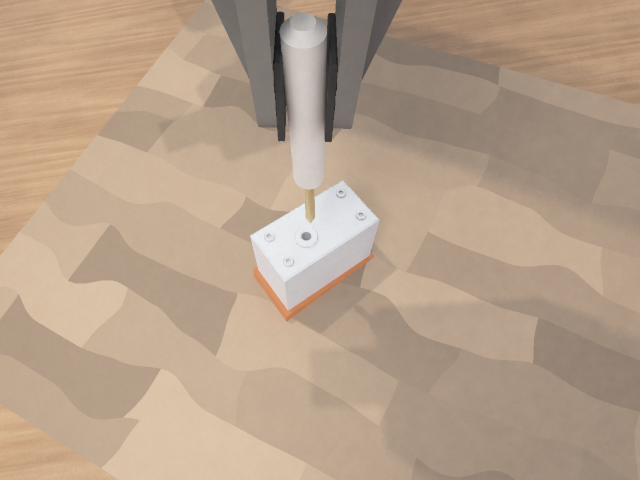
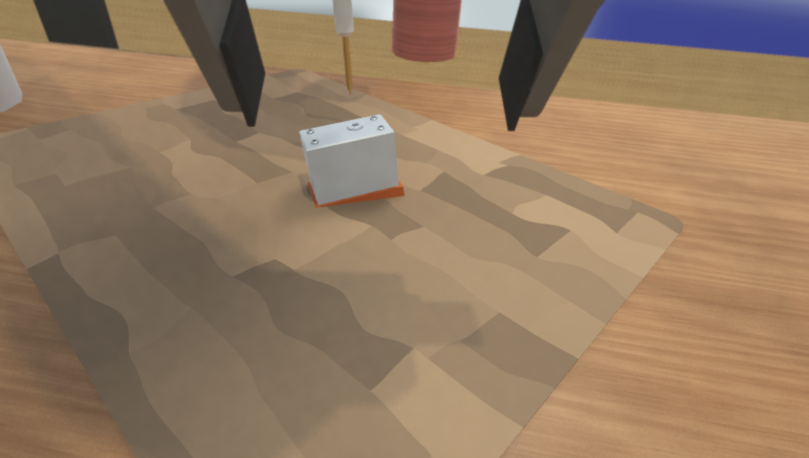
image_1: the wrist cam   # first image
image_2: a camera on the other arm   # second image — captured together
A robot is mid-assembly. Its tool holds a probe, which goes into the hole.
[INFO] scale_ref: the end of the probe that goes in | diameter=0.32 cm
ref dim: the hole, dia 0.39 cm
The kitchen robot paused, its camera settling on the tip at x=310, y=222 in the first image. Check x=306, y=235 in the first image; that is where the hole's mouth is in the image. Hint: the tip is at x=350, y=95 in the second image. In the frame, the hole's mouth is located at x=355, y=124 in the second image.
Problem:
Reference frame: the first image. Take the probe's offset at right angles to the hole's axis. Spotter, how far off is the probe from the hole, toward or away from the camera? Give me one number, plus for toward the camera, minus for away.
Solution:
+2.8 mm
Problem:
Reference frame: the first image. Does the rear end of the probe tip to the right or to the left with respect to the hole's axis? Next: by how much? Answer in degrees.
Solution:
1° left
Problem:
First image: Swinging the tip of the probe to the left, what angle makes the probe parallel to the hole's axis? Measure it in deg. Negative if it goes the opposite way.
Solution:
1
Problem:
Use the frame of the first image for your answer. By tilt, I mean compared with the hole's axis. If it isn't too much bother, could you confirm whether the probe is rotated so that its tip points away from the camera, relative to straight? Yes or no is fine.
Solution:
Yes
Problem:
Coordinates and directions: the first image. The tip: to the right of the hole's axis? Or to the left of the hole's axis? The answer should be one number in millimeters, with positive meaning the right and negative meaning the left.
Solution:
1.5
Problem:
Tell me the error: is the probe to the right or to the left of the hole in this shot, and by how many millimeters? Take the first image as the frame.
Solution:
To the right, 1.5 millimeters
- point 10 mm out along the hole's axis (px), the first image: x=306, y=222
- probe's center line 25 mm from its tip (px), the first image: x=309, y=186
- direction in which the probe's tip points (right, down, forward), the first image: [0.00, 0.40, 0.92]
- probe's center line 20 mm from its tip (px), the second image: x=346, y=54
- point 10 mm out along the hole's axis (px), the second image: x=352, y=106
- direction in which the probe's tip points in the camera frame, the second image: [0.03, 0.82, 0.57]
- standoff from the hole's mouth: 14.7 mm
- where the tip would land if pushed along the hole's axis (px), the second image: x=354, y=121
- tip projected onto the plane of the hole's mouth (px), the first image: x=310, y=242
